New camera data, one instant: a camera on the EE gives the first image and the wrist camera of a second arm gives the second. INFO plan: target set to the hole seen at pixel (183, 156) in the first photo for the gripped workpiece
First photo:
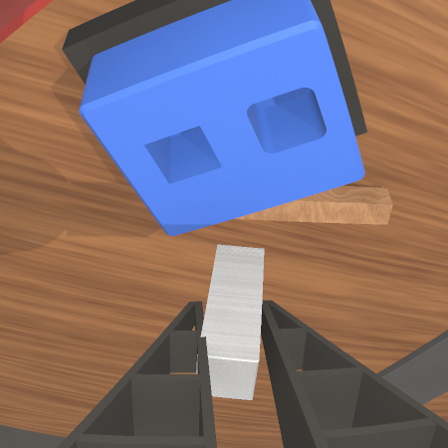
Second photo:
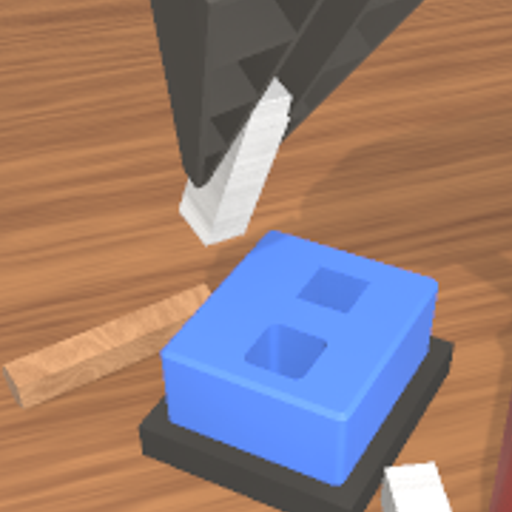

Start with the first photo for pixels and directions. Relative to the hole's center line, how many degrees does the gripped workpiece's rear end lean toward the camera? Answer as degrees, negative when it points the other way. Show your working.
If it were straight, the gripped workpiece would be seen about 54° from end-on
It's seen about 35° from end-on
Its rear end leans 54 - 35 = 19° toward the camera, so its tip points away from the camera
=> 19
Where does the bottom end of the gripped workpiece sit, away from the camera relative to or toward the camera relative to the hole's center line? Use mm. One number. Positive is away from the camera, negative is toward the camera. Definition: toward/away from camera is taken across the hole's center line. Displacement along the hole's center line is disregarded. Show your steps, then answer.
The first photo: tip at (239, 265), hole at (183, 156)
The second photo: tip at (211, 223), hole at (333, 289)
Let g be the gap along the axis, d the offset away from the first photo's camera, and s the offset to the right in the first photo
s ≈ 15.8 mm
In the first photo it looks 37.3 mm out along the axis: 0.67 g + 0.74 d - 0.05 s = 37.3
In the second photo it looks -40.7 mm across the axis (right is positive): -0.73 d - 0.68 s = -40.7
Solving: g = 11.5 mm, d = 41.0 mm
=> 41.0
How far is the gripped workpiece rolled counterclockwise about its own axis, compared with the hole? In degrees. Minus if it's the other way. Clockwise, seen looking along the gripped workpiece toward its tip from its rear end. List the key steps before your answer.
Across its tip, its midline runs from (216, 262) to (261, 267)
Matched to the hole, that would run from (217, 270) to (260, 259)
So it's rolled about 24° clockwise
=> -24
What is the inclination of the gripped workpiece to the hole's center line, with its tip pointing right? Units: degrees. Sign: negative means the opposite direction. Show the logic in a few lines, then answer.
Tip at (239, 265)
50 mm back along its center line: (226, 369)
If it were straight, that would be at (249, 401)
The difference has a component of 22.7 px left
At about 3.59 px/mm, that's 22.7 / 3.59 = 6.3 mm
Its rear end leans asin(6.3 / 50) = 7° that way, so its tip points right
=> 7
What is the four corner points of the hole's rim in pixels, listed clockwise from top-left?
(143, 145), (199, 125), (222, 167), (169, 184)
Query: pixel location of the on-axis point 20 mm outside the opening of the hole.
(184, 204)
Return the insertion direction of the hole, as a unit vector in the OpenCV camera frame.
[0.00, -0.68, 0.73]
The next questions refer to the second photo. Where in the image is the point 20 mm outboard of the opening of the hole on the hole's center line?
(336, 235)
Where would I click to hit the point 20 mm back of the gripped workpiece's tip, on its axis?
(228, 175)
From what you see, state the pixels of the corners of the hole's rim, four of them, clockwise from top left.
(320, 266), (370, 282), (346, 314), (295, 297)
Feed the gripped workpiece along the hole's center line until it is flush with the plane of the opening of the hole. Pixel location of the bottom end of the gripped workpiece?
(213, 253)
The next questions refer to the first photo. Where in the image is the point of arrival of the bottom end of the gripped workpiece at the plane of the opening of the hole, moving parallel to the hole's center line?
(236, 238)
